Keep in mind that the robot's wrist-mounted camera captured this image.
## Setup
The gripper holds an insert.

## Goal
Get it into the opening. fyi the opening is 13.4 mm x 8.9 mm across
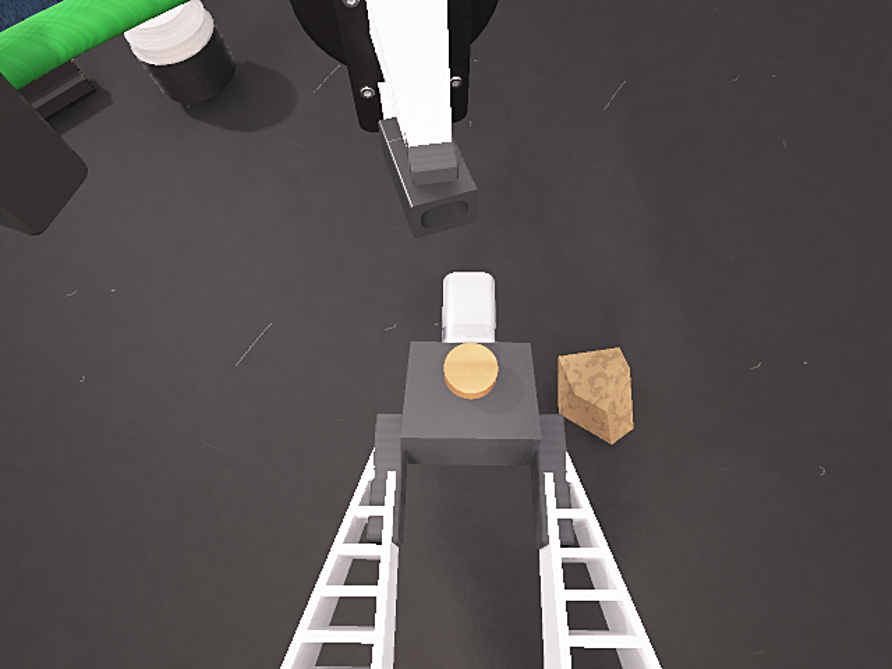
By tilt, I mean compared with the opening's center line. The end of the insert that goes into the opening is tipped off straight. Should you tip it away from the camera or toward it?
toward
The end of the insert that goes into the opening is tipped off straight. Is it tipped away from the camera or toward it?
away
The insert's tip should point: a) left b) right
a
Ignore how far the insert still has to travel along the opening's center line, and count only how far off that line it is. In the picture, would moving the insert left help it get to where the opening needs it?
No
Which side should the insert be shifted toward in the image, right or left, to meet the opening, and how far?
Right, 0.7 mm
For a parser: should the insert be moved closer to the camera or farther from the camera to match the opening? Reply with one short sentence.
It should be moved closer to the camera.
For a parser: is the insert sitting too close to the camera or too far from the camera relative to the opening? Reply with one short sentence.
It is too far from the camera.
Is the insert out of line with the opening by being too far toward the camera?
No
